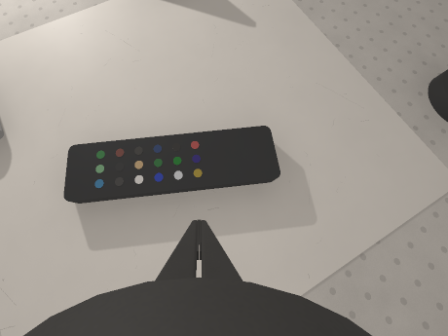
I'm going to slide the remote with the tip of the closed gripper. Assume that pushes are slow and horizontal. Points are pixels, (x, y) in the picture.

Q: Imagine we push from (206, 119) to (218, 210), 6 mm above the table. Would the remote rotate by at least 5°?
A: Yes.
